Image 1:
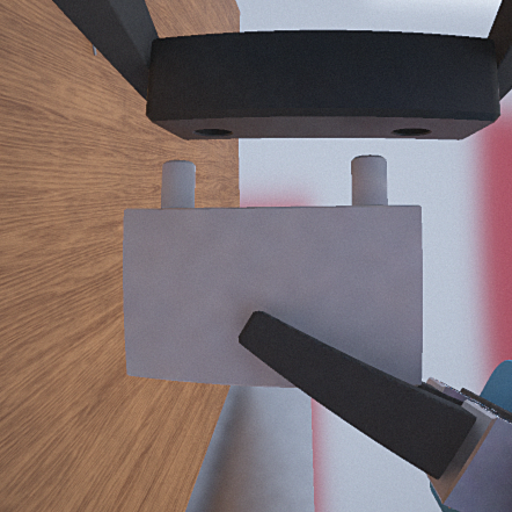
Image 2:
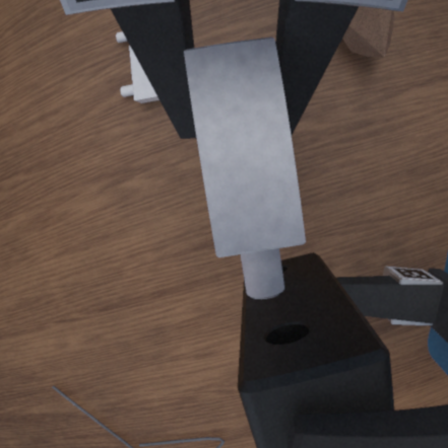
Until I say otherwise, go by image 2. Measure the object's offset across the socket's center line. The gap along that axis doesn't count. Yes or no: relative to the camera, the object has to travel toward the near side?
Yes
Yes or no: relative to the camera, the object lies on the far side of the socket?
Yes
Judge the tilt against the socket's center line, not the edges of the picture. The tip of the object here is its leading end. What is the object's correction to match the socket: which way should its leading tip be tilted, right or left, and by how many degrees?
Right, 5 degrees
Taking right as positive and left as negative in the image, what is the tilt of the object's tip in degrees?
-5°
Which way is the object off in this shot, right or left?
It's off to the left.
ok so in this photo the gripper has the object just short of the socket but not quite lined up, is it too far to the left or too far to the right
too far to the left
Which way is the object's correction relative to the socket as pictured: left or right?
Right
